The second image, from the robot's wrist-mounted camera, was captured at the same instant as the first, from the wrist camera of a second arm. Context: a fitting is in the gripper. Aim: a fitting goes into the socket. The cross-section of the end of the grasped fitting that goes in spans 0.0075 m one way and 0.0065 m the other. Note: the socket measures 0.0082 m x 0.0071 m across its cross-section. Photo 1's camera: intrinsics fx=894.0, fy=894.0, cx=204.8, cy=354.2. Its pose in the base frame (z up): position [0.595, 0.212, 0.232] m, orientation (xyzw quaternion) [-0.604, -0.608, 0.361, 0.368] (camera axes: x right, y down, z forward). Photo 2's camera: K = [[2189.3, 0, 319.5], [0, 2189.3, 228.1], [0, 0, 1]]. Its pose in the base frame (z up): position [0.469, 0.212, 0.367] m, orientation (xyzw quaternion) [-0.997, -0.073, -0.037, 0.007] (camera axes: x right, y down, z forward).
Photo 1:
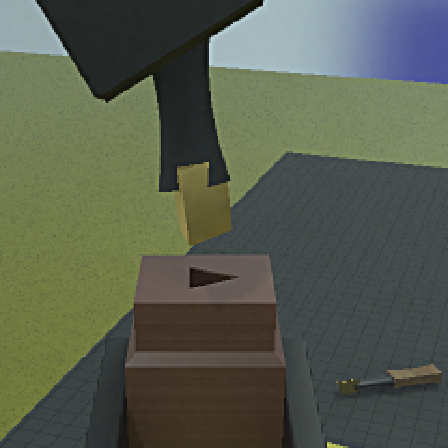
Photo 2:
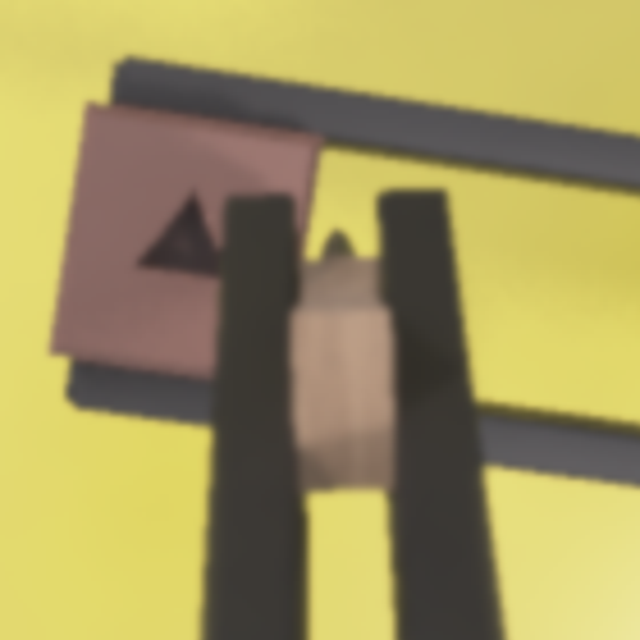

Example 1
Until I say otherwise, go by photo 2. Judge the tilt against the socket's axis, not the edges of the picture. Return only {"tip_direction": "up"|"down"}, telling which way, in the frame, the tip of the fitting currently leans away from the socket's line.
{"tip_direction": "up"}

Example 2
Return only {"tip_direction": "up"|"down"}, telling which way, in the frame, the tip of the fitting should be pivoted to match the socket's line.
{"tip_direction": "down"}

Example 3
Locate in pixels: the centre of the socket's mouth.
(187, 246)

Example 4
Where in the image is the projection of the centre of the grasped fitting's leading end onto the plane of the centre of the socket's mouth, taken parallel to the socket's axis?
(328, 274)

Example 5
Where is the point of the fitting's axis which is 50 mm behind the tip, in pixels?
(343, 388)

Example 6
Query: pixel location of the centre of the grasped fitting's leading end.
(339, 278)

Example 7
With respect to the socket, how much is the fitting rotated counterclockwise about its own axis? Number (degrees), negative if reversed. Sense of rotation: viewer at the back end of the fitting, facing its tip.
11

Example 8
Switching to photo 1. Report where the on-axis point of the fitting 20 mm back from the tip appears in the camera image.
(181, 78)

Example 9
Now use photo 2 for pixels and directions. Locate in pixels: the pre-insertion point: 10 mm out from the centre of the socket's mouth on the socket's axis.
(188, 247)

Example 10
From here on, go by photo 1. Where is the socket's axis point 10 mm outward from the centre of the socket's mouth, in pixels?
(205, 213)

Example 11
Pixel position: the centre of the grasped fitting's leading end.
(200, 235)

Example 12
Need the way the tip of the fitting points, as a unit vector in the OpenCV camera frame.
[0.11, 0.90, 0.41]

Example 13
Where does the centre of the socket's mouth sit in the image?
(205, 277)

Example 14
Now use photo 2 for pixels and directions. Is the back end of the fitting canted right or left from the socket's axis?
Left

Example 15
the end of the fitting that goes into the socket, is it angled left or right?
right

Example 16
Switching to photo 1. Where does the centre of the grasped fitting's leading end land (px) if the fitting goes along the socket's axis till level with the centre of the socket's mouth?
(200, 312)

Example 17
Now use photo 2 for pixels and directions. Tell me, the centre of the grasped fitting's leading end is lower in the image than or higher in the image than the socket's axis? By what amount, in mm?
Lower, 2.4 mm

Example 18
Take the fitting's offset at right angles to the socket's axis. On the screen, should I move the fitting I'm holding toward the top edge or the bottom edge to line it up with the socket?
top

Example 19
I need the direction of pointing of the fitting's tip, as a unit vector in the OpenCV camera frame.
[0.00, -0.11, 0.99]
